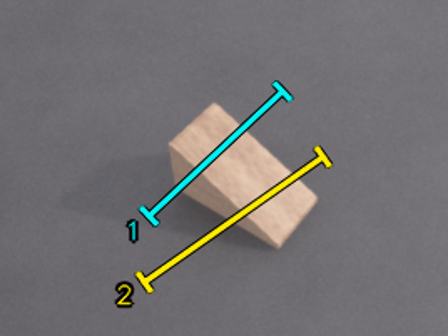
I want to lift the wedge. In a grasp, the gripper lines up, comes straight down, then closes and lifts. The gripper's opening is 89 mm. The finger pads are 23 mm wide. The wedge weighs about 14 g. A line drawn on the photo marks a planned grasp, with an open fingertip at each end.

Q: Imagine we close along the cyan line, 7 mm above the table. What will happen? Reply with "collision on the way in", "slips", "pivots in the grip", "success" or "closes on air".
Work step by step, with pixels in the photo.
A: Open fingertips: (149, 216) and (282, 91)
Way in: clear.
The fingers overlap it by 21 mm from their tips.
Width at the pads: 29 mm
Once gripped, the pads press on it head-on.
Weight: about 14 g
Center of mass: (231, 172), 14 mm horizontally from the middle of where it's gripped
The pads can hold that.
Answer: success
